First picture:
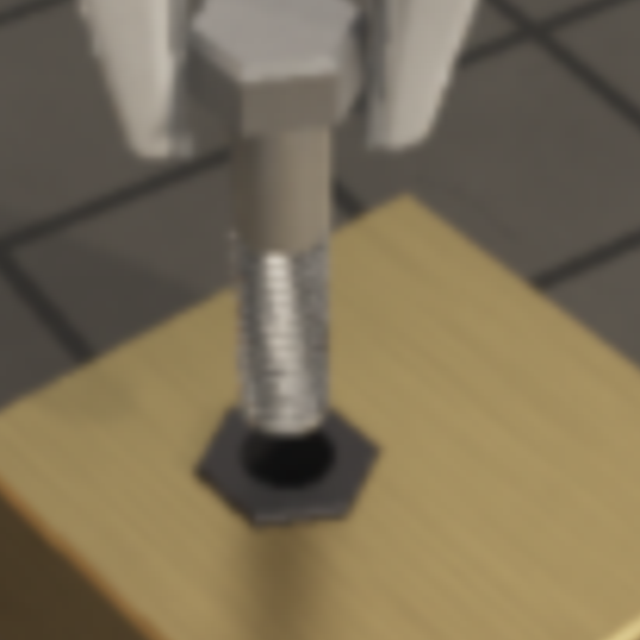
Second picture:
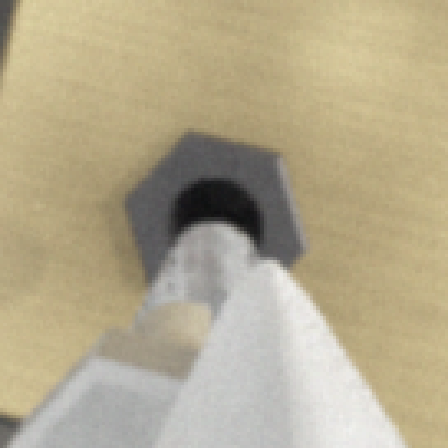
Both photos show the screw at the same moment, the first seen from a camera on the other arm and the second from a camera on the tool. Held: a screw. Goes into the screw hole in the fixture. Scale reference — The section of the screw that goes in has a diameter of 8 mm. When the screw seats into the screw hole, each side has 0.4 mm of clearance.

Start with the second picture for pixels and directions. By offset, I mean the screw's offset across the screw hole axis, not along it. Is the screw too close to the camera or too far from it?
Too far
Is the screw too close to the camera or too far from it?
Too far
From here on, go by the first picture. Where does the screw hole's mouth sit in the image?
(287, 454)
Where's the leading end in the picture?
(283, 403)
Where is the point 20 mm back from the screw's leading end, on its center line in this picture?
(279, 216)
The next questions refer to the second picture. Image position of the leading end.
(213, 269)
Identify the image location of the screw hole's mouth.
(214, 226)
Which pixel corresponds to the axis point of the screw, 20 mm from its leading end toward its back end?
(178, 364)
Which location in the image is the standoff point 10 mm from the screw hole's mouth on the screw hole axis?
(202, 261)
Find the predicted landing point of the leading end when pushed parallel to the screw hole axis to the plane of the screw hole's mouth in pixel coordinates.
(221, 243)
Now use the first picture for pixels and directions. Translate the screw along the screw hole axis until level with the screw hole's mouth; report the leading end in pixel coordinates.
(283, 466)
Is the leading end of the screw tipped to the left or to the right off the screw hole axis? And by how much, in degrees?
1° right
